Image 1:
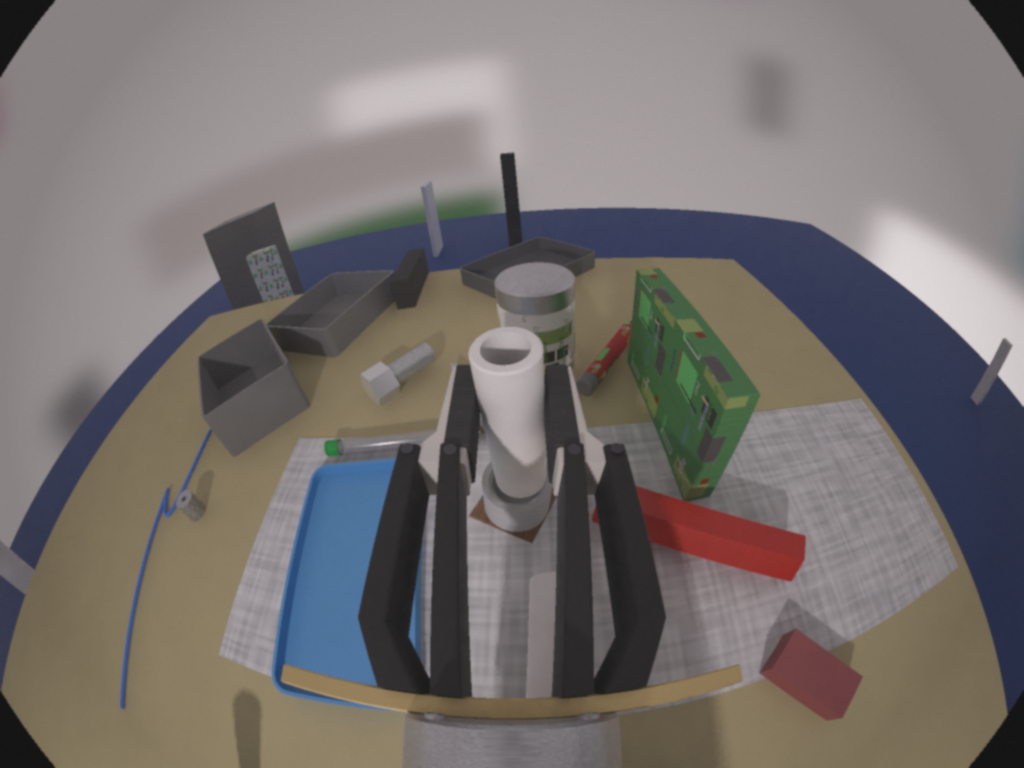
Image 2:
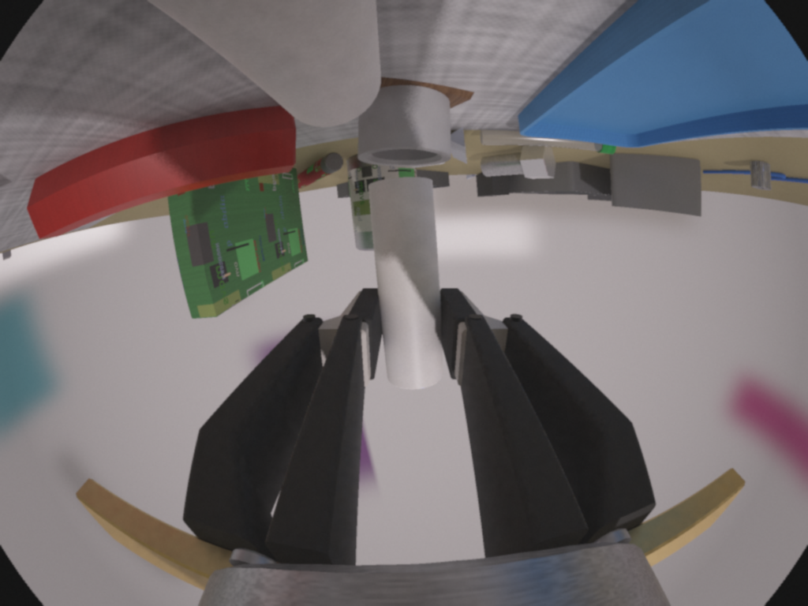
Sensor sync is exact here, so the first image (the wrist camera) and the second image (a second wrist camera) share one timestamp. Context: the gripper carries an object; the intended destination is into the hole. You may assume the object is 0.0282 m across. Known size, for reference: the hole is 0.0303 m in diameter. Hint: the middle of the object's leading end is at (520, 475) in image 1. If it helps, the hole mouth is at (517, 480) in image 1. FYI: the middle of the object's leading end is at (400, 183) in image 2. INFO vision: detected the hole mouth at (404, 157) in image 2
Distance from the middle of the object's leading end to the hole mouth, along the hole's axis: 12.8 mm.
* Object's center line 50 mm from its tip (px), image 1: (514, 419)
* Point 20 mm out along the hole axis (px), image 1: (517, 461)
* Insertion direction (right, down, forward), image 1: [0.00, 0.73, 0.68]
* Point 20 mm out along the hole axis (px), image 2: (404, 199)
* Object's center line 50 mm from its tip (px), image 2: (409, 293)
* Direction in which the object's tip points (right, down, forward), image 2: [-0.08, -0.97, -0.24]
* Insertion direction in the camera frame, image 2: [0.00, -0.96, -0.28]
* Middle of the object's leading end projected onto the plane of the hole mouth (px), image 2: (400, 155)
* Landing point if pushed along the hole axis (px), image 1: (520, 487)
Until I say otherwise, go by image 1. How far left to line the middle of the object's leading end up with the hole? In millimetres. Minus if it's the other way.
2.0
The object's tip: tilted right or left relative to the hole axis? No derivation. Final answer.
Right
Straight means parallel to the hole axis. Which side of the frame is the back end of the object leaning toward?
Left
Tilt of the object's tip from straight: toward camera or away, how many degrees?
Away, 2°
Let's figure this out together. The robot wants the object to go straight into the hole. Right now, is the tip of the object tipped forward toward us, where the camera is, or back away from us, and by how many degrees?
Back away from us, 2 degrees.
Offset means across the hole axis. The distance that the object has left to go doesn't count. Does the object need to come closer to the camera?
No.
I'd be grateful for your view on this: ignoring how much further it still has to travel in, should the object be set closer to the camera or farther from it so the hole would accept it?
farther
